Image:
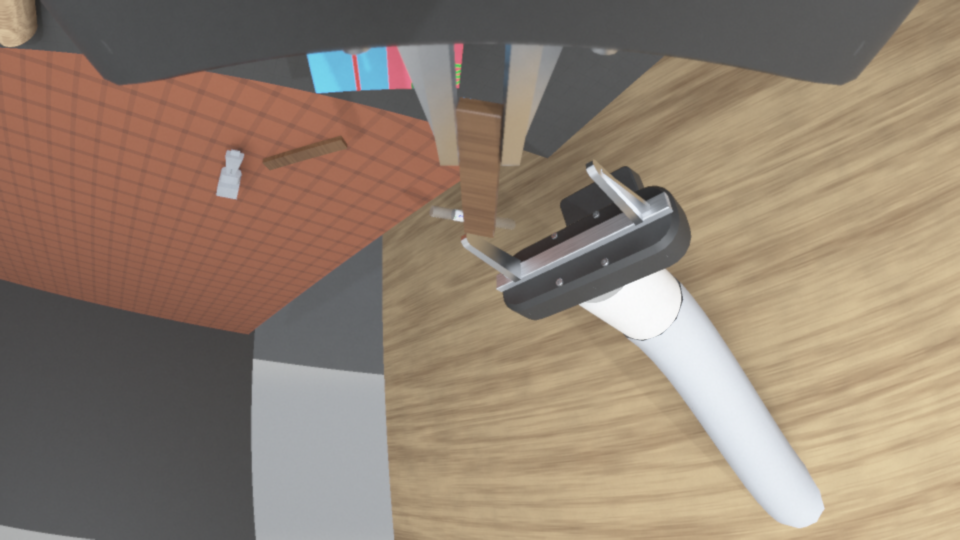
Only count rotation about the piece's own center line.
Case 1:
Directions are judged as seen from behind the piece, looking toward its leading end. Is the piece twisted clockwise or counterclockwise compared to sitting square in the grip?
clockwise
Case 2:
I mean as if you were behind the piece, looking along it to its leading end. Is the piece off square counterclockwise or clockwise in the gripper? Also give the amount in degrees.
12° clockwise
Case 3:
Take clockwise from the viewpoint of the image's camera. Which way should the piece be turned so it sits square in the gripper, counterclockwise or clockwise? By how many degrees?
12° counterclockwise
